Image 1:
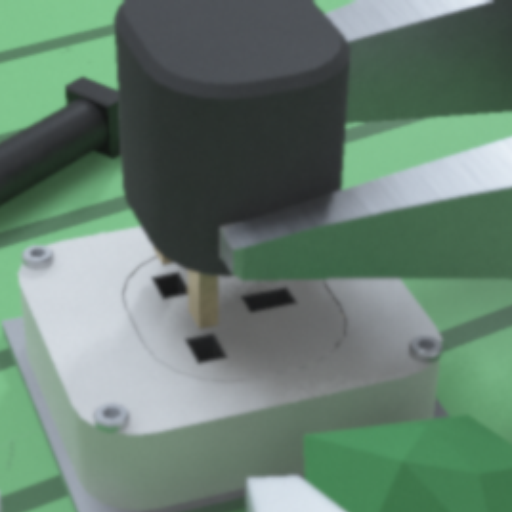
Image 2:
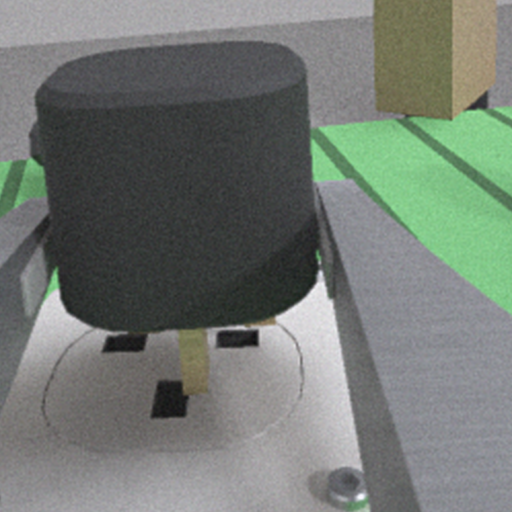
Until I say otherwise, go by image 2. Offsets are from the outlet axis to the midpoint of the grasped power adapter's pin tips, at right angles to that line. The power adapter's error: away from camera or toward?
Toward the camera.
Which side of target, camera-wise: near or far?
Near.
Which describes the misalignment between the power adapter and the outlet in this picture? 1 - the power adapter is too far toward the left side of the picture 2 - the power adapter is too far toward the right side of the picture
2
